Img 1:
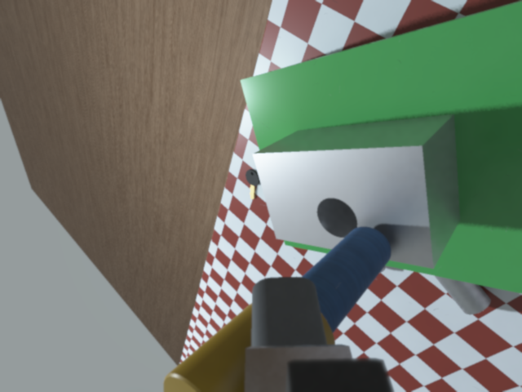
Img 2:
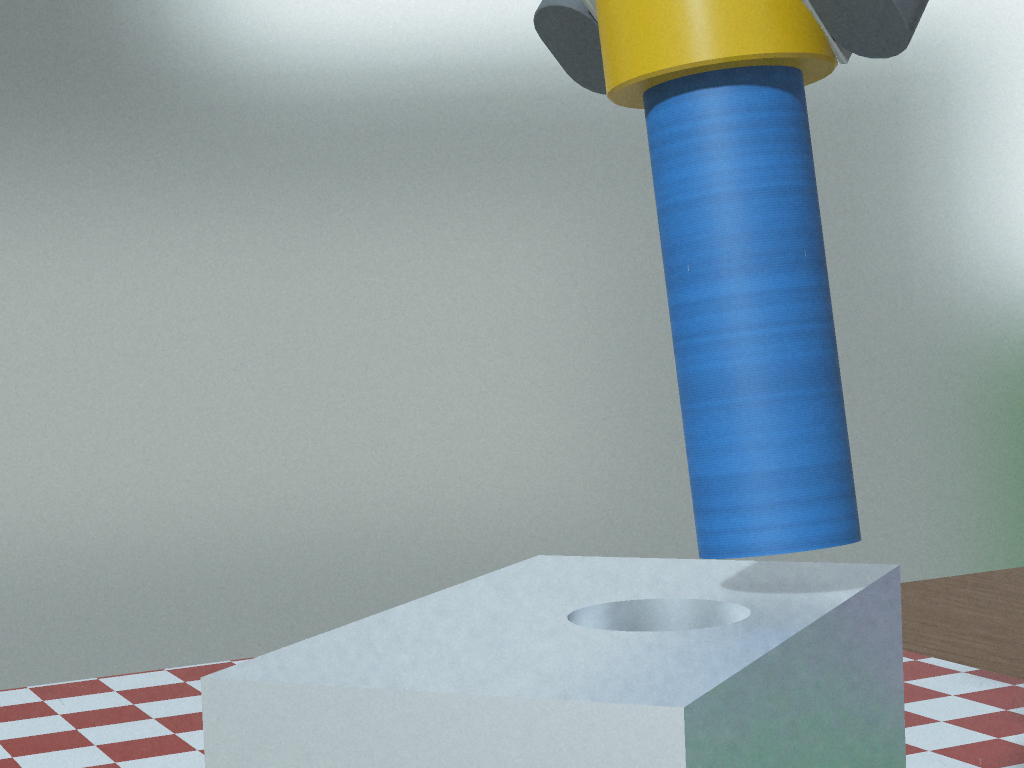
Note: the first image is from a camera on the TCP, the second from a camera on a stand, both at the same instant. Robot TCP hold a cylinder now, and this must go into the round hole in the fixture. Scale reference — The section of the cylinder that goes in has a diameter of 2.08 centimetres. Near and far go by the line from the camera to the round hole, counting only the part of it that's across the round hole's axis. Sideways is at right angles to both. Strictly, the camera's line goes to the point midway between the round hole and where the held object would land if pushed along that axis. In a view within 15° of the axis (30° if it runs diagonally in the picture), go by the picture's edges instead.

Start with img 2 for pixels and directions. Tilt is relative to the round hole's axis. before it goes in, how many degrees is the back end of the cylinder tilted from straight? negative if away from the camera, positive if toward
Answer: -5°

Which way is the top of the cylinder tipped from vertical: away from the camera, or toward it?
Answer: away

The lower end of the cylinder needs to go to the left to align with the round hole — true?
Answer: Yes

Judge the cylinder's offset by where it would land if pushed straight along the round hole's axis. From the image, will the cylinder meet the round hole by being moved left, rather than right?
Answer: Yes

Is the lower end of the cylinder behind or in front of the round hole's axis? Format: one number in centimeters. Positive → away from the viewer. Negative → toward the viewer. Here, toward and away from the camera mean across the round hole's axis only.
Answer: 1.37

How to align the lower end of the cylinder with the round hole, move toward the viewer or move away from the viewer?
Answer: Toward

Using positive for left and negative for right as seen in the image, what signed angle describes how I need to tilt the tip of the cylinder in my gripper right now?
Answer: 5°
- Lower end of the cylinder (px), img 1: (368, 247)
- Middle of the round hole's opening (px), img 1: (336, 218)
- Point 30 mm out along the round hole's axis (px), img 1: (302, 249)
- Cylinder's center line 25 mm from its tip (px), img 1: (343, 274)
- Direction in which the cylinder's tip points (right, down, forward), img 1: [0.63, -0.33, 0.70]
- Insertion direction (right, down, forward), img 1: [0.64, -0.42, 0.64]
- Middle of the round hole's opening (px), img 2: (658, 614)
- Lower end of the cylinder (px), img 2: (779, 548)
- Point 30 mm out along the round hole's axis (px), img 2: (649, 369)
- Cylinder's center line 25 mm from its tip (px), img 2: (756, 355)
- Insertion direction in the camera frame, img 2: [0.04, 1.00, 0.05]
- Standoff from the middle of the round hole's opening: 0.57 cm
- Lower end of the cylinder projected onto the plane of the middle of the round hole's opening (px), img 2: (781, 592)
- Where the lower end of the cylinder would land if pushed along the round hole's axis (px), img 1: (373, 241)
